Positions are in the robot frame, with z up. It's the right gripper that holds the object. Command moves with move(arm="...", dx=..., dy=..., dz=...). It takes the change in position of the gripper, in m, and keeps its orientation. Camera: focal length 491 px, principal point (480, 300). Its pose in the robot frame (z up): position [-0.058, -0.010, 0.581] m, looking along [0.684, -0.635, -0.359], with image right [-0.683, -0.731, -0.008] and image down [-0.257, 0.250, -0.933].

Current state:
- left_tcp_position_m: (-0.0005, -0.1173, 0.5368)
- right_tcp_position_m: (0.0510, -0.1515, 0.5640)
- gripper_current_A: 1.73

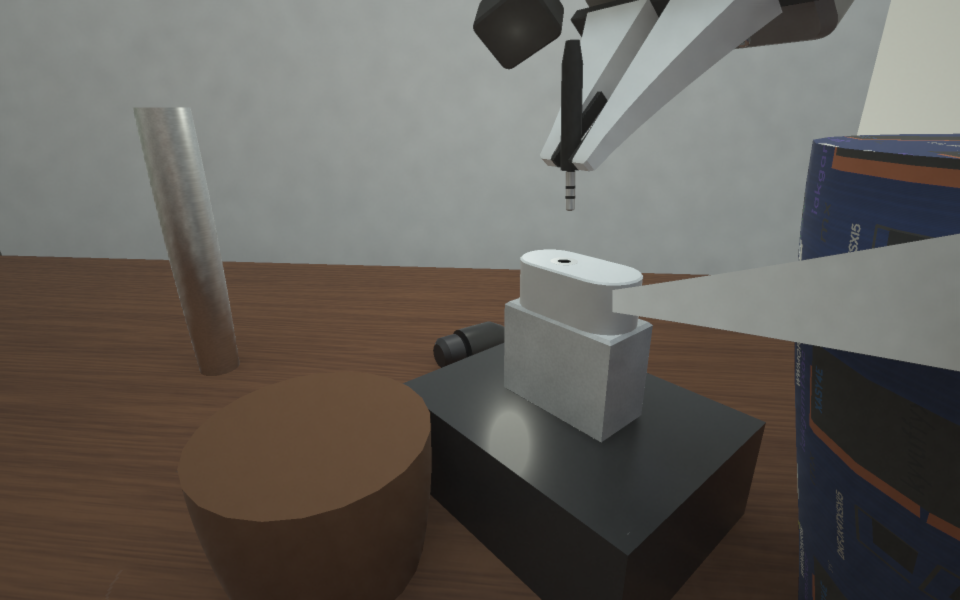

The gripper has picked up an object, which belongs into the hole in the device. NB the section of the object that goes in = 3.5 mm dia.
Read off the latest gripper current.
1.73 A
